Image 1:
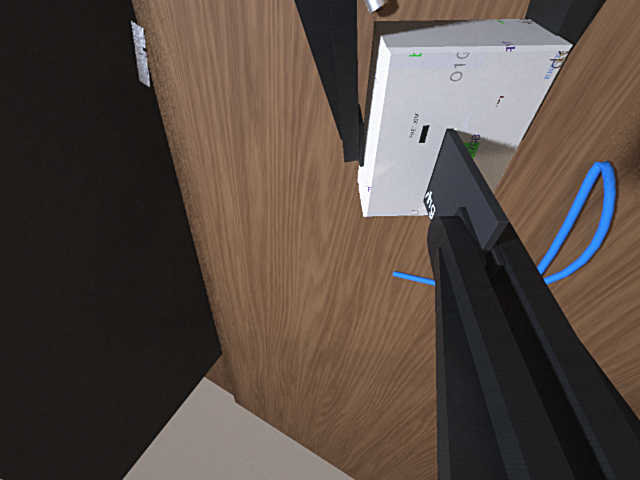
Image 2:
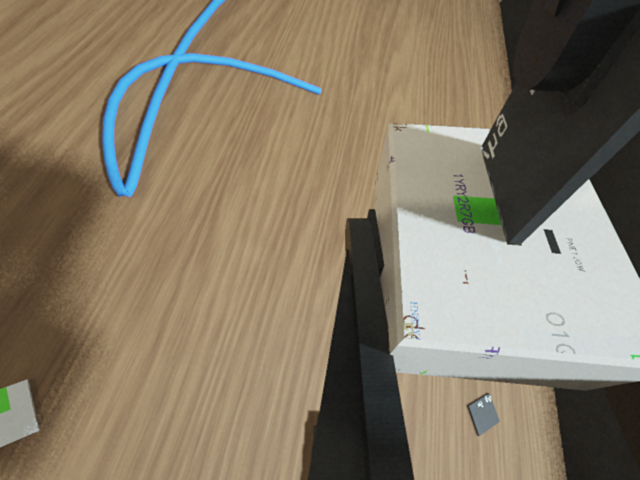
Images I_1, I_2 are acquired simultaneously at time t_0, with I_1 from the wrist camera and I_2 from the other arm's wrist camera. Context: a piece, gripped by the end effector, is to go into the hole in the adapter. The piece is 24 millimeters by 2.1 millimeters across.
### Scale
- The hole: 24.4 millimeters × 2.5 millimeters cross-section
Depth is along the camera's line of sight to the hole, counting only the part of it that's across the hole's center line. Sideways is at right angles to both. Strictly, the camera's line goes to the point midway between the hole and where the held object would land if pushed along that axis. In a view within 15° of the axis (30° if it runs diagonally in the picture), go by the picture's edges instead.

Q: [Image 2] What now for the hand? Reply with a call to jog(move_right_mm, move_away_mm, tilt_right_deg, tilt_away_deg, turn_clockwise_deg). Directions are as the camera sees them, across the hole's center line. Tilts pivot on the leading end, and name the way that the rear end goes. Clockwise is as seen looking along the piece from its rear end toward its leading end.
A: jog(0.0, 0.0, 0, 0, 0)
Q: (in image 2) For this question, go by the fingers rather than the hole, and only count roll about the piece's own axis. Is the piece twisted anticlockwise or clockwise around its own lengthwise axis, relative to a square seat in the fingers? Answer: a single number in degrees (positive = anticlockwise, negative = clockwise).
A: 0
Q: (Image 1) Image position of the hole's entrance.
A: [437, 169]
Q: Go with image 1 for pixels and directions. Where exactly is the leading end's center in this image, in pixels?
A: [437, 169]
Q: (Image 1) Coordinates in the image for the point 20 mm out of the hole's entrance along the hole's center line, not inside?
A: [460, 220]
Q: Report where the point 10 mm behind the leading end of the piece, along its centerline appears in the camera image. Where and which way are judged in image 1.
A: [448, 193]
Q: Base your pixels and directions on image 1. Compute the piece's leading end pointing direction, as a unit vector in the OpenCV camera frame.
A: [-0.02, -0.75, 0.66]
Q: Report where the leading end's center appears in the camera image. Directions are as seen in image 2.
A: [499, 189]
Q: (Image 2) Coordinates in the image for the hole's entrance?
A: [498, 190]
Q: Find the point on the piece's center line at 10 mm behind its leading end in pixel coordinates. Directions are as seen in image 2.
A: [529, 147]
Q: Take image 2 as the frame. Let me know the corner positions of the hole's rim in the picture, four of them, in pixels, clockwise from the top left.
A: [479, 145], [492, 146], [522, 246], [506, 244]
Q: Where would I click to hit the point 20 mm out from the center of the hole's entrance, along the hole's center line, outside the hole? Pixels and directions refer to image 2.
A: [571, 89]
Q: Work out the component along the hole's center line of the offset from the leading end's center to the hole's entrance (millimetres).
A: 0.2
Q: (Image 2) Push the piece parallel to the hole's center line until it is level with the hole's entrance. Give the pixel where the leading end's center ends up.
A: [498, 190]
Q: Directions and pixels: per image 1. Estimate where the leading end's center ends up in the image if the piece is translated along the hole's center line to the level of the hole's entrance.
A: [437, 169]
